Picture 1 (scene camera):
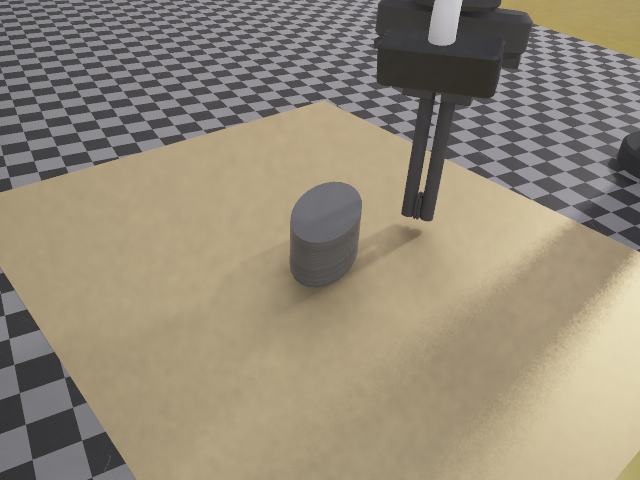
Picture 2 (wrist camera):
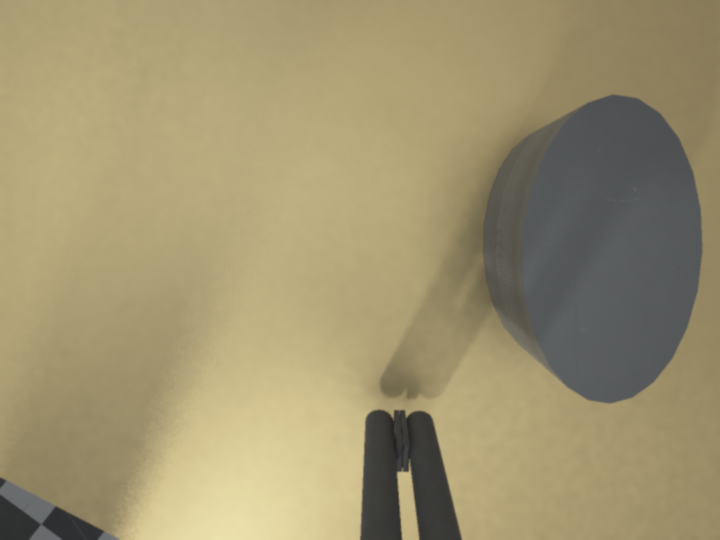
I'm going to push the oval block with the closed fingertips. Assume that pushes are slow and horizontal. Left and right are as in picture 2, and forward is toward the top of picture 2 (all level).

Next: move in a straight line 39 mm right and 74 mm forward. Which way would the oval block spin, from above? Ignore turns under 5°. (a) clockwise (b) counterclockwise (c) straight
a

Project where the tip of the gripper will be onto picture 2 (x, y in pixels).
(517, 222)

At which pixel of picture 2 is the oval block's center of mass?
(574, 251)
